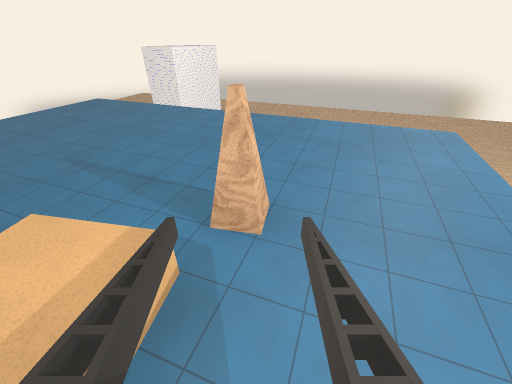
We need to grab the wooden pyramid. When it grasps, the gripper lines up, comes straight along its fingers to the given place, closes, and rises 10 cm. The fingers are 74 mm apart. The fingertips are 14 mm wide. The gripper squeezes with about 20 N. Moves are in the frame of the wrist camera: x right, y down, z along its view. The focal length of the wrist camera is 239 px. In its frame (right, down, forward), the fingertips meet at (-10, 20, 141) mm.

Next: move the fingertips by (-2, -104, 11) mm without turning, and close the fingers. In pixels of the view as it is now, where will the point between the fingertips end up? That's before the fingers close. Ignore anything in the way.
(236, 60)

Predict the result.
The fingers miss it, and close on air.
